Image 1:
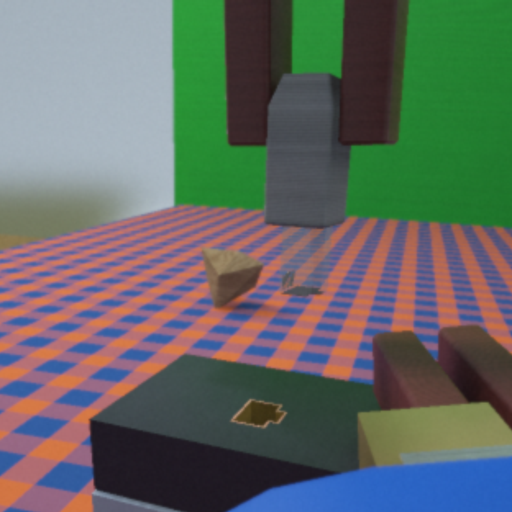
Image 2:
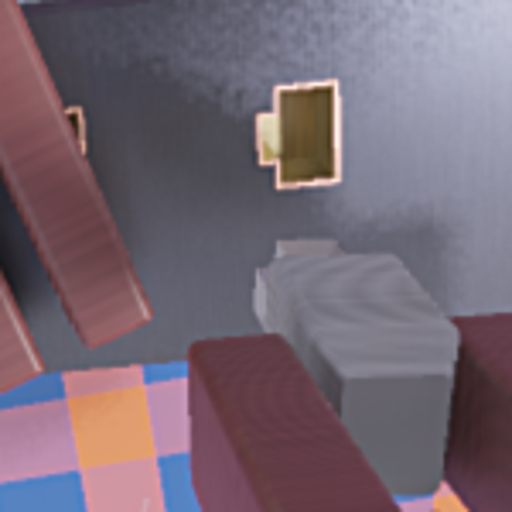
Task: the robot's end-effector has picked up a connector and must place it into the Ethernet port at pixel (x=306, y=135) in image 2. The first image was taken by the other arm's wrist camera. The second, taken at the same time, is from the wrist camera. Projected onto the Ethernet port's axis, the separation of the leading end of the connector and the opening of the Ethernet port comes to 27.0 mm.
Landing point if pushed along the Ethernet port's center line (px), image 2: (268, 230)
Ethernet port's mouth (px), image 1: (257, 413)
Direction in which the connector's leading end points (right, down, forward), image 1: [-0.03, 0.93, 0.36]
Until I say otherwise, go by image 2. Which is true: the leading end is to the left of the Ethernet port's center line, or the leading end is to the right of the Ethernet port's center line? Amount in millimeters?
Left, 3.8 mm
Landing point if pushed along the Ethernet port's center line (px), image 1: (293, 397)
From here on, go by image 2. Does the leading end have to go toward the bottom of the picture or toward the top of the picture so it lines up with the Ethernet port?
Up
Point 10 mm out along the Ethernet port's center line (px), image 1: (259, 373)
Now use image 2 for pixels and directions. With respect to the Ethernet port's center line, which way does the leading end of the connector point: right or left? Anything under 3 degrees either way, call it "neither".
neither
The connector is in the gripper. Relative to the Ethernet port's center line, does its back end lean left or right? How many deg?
Right, 1 degree
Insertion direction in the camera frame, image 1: [-0.04, 0.92, 0.39]
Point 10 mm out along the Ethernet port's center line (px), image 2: (320, 150)
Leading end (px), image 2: (301, 286)
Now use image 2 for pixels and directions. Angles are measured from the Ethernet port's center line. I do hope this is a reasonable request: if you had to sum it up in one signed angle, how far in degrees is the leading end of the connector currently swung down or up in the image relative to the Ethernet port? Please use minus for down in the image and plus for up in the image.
+2°
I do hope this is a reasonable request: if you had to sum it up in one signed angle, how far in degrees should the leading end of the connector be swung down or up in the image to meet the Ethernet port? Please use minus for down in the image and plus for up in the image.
-2°
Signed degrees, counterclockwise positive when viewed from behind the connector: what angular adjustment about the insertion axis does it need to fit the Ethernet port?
+4
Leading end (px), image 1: (301, 291)
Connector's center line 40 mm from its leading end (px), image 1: (313, 99)
